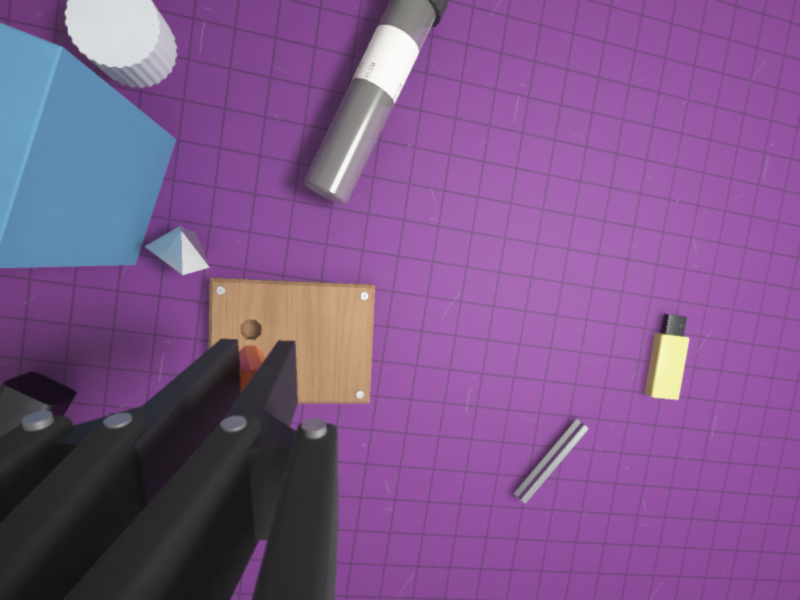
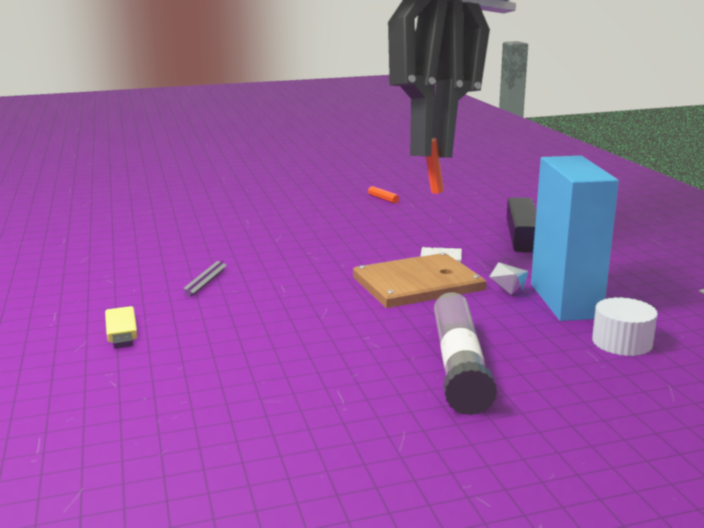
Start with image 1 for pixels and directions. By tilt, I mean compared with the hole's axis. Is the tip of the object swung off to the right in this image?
No.

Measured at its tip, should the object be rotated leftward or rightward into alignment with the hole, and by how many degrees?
Rightward, 12°

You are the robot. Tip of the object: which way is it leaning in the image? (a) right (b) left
b

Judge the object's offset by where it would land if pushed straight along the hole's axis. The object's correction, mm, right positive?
-9.4 mm

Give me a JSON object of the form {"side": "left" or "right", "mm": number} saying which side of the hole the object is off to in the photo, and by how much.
{"side": "right", "mm": 9.4}
